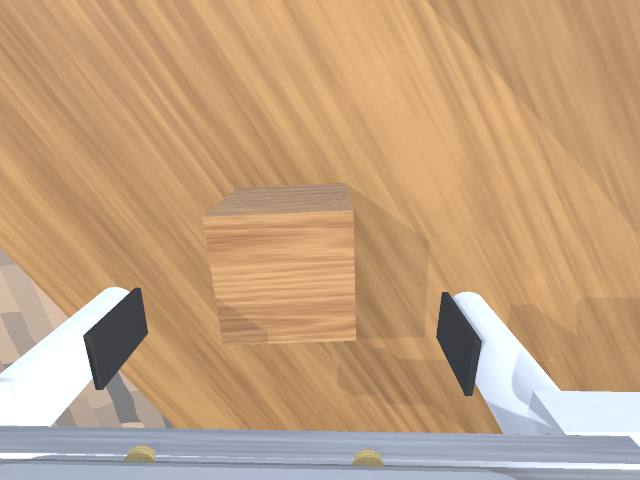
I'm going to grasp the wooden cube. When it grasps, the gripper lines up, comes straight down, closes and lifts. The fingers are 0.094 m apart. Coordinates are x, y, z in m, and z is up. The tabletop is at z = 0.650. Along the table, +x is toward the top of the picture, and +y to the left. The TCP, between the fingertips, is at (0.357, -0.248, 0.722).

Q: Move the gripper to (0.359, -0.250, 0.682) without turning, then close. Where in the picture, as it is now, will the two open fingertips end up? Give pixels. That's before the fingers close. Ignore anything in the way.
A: (191, 259) and (414, 262)

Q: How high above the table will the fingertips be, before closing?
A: 0.032 m

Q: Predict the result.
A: It's held firmly, and lifts cleanly.

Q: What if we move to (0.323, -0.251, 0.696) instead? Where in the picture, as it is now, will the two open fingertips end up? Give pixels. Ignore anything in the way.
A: (192, 353) and (418, 356)

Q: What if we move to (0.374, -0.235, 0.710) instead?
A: (113, 250) and (393, 253)

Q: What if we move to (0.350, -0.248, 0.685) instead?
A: (187, 281) and (411, 284)

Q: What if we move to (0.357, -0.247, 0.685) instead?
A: (182, 266) and (410, 269)
